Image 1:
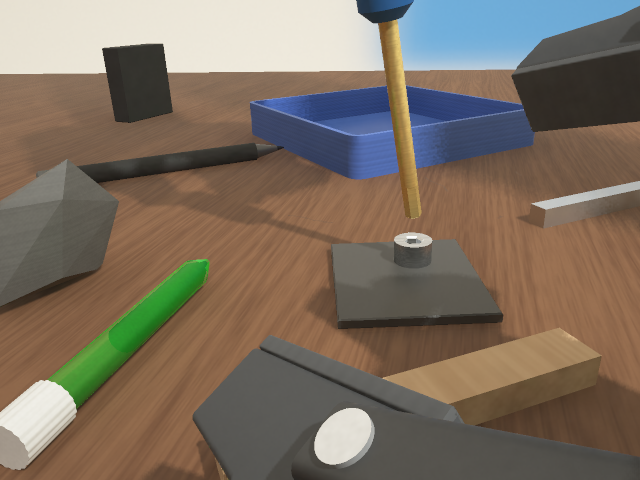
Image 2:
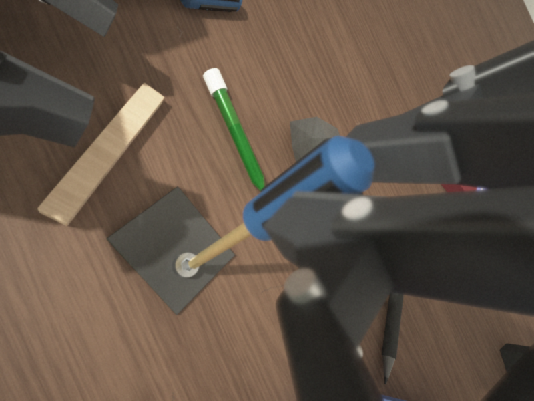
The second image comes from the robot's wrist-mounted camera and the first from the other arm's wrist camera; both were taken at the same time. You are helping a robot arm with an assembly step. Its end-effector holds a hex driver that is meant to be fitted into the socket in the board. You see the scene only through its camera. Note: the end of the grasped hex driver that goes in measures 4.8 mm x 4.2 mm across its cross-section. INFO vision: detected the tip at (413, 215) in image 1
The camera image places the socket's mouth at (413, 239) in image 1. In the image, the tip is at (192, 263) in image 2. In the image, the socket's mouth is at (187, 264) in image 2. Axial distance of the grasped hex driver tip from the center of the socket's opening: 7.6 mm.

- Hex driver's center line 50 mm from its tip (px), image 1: (389, 38)
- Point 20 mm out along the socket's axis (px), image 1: (415, 174)
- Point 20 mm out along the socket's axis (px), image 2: (201, 262)
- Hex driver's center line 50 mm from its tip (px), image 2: (249, 227)
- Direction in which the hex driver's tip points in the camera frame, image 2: [-0.55, 0.39, 0.74]
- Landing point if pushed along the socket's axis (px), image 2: (187, 264)
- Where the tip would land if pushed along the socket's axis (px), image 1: (412, 239)
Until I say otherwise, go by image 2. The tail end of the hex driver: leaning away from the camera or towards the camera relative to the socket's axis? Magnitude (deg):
Away, 5°
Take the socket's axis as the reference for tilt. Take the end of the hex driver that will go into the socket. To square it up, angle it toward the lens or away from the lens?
Away from the lens
